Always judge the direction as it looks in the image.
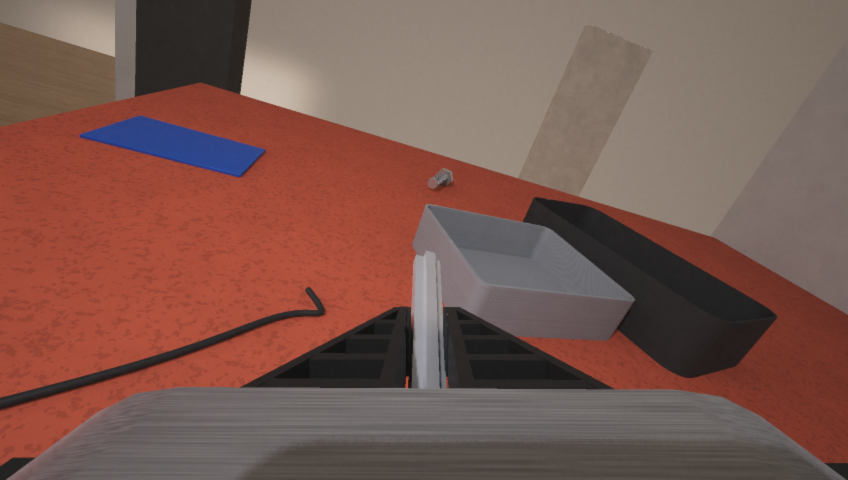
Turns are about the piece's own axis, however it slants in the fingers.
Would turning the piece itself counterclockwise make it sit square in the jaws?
Yes

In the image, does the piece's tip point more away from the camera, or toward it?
Away
